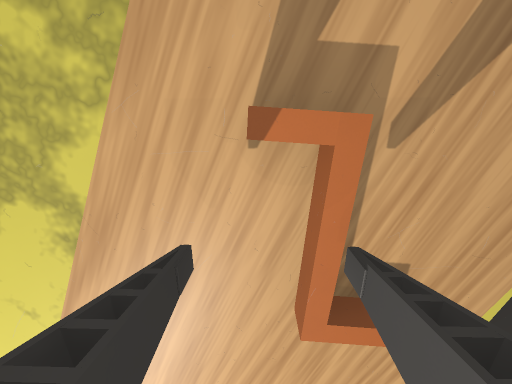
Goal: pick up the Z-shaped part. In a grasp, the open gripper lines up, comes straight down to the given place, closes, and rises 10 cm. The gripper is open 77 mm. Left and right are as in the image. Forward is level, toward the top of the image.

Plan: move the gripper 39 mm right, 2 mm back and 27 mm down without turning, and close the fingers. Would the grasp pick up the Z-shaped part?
Yes.

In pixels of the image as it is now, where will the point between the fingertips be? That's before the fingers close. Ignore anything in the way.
(328, 235)

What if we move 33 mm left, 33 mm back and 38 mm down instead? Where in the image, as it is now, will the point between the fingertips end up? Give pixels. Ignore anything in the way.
(221, 264)
